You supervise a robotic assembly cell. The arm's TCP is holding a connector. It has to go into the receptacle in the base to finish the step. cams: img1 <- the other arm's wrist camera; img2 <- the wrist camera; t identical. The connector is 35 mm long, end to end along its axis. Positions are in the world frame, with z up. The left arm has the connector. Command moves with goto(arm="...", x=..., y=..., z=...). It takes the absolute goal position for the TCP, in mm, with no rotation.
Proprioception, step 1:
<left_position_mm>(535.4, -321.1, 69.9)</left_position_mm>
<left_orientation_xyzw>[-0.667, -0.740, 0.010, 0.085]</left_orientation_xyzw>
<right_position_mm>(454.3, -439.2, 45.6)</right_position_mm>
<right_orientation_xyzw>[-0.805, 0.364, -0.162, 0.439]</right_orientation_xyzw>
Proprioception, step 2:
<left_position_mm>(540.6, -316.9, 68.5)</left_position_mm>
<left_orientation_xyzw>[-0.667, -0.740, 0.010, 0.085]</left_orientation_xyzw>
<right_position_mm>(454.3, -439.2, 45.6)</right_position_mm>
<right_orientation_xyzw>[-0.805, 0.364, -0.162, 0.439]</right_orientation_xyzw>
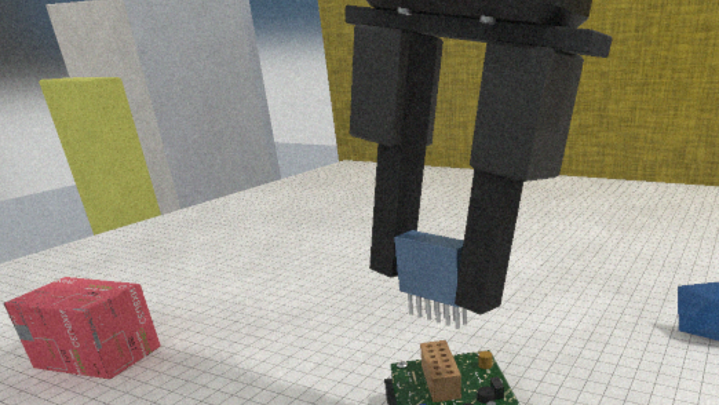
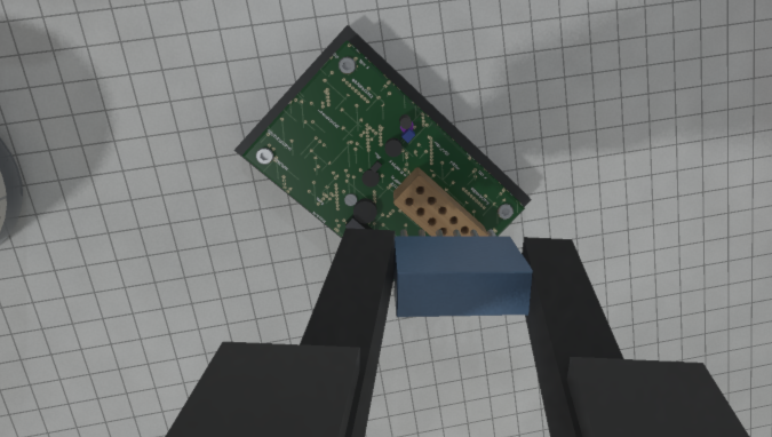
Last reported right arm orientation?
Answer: [-0.805, 0.364, -0.162, 0.439]

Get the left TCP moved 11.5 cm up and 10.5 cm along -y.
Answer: goto(arm="left", x=540.6, y=-421.9, z=183.5)

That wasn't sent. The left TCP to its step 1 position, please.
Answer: goto(arm="left", x=535.4, y=-321.1, z=69.9)
